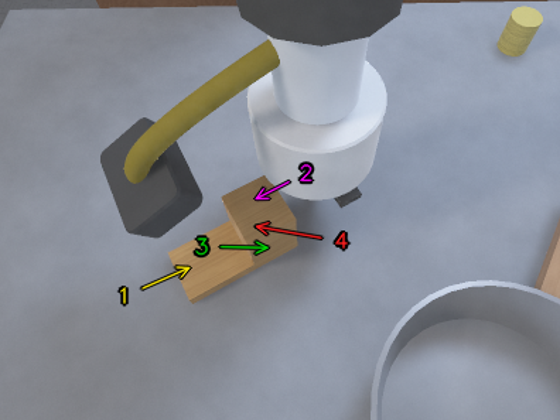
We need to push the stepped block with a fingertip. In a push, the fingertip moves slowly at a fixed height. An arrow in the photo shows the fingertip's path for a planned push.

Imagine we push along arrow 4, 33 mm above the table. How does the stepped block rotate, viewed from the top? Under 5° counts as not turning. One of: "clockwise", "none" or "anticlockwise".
anticlockwise
